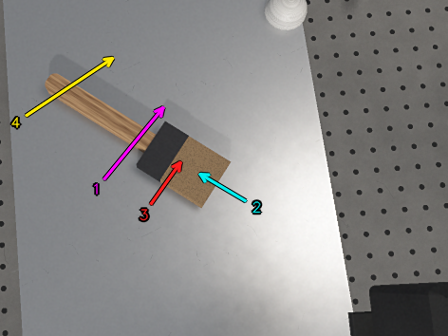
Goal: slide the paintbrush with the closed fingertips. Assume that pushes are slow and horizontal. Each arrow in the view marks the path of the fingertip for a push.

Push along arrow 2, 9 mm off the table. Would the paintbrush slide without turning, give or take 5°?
Yes.
